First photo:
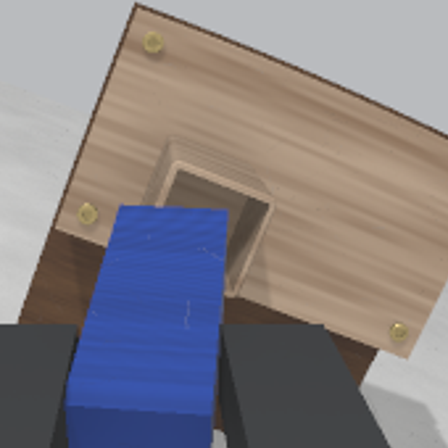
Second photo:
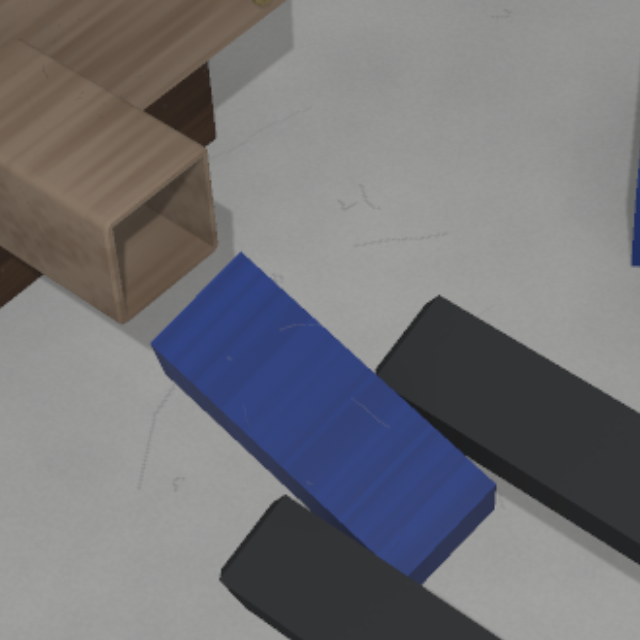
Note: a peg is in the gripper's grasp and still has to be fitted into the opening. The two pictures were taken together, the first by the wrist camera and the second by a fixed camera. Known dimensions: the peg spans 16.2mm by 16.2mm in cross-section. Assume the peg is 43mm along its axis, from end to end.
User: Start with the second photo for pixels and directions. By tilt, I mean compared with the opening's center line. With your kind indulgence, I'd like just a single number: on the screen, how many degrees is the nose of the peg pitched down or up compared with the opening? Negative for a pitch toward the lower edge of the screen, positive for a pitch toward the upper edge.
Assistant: +10.2°
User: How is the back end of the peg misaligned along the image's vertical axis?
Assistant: Tilted down
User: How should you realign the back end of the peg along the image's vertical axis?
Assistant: Tilt it up
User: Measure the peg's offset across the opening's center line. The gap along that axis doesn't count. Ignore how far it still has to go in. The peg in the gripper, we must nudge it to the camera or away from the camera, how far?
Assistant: Away from the camera, 1 mm.
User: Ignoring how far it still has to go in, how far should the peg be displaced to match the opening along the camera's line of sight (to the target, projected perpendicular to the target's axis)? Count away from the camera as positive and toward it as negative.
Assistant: +1 mm
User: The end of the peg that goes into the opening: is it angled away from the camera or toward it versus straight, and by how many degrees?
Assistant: Toward the camera, 15.9°
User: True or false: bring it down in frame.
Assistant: False
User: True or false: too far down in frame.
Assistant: True
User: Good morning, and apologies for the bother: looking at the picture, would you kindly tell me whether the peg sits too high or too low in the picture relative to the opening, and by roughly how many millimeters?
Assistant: Too low, by 6 mm
